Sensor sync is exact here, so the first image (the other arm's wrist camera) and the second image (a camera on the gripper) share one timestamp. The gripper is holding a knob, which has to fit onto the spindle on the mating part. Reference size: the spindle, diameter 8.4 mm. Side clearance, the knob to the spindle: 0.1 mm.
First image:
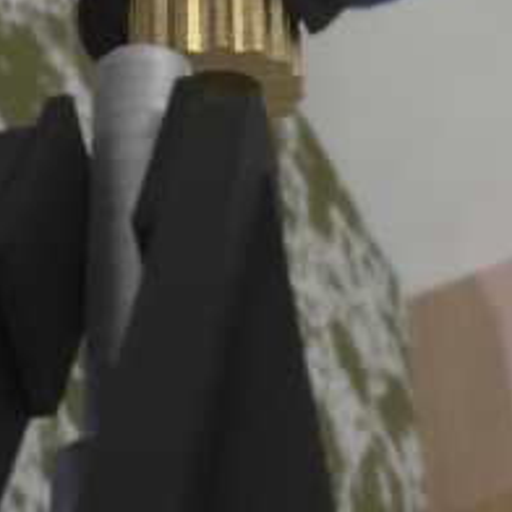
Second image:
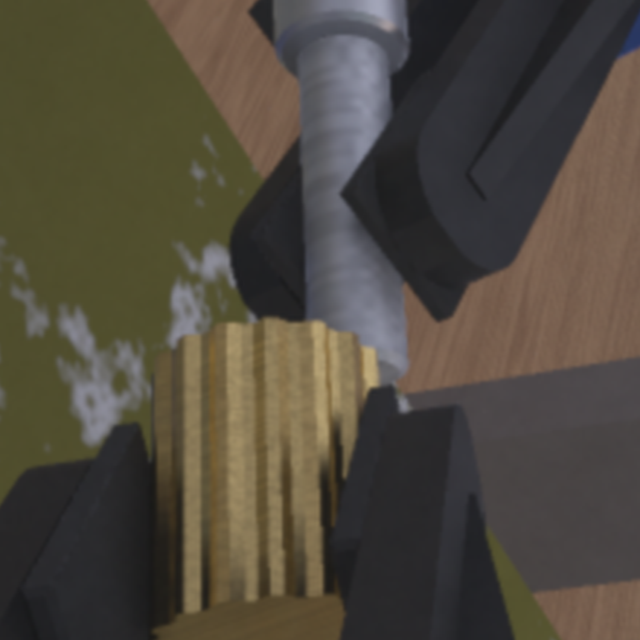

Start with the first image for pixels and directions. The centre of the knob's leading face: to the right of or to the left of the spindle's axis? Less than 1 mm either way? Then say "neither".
right
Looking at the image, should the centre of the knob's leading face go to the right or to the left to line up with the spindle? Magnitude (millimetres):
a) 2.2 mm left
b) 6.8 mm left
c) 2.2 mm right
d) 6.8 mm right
b
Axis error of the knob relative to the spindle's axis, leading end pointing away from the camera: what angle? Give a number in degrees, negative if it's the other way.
0.0
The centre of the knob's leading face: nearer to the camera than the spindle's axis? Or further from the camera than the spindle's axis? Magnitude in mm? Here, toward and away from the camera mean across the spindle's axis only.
further, 13.7 mm
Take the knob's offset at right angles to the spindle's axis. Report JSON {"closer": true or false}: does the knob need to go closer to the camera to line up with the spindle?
{"closer": true}
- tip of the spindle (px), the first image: (142, 65)
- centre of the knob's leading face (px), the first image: (218, 94)
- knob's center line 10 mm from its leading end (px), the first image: (216, 10)
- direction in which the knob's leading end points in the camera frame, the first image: [0.14, 0.81, -0.57]
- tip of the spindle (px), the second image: (359, 376)
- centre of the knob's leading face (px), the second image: (267, 368)
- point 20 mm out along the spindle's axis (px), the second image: (371, 599)
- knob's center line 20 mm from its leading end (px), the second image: (273, 619)
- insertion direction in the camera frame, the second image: [-0.15, -0.87, 0.47]
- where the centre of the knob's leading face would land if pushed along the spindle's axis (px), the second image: (266, 308)
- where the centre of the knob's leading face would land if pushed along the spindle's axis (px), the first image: (219, 141)
